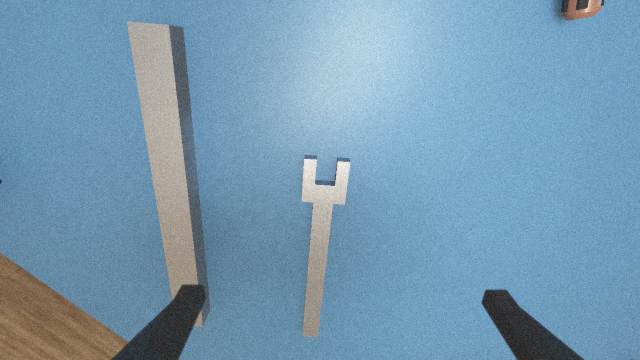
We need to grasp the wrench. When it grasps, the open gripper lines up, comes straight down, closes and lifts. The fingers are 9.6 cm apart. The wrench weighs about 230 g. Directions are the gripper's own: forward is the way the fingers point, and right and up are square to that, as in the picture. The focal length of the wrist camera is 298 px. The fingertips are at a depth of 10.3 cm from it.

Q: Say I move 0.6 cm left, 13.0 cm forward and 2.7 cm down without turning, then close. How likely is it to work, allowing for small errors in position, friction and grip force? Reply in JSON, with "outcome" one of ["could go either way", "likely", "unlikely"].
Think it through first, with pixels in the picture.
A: Open fingertips: (261, 192) and (384, 195)
Their height above the table: 0.5 cm
Way in: clear.
The fingers overlap it by 0.4 cm from their tips.
Width at the pads: 3.3 cm
Once gripped, the pads press on it head-on.
Weight: about 230 g
Center of mass: (318, 250), 5.4 cm horizontally from the middle of where it's gripped
The pads can hold that.
Answer: {"outcome": "likely"}

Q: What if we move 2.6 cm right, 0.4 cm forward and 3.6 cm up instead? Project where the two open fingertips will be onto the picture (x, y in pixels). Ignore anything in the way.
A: (278, 193) and (586, 199)
